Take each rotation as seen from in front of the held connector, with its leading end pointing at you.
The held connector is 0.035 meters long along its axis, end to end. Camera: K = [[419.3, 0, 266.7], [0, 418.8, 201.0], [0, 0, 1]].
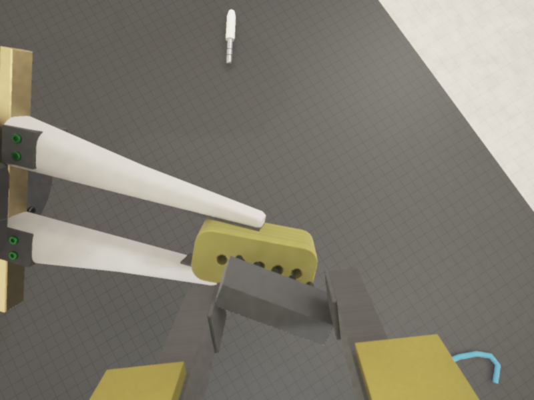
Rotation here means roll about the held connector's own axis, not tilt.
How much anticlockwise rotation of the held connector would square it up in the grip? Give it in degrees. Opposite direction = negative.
-29.8
